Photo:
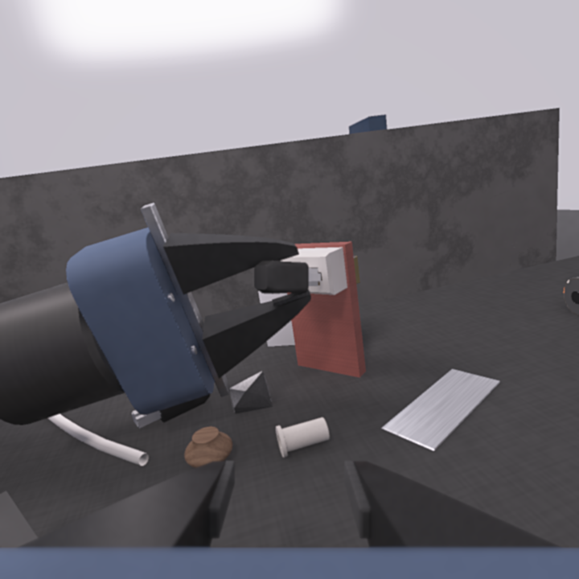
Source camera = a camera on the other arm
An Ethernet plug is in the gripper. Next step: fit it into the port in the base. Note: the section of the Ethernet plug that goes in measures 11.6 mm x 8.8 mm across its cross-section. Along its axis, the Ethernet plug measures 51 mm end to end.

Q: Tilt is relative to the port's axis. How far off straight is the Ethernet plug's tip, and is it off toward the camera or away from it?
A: 5°, away from the camera

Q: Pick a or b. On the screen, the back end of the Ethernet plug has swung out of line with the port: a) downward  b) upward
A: b
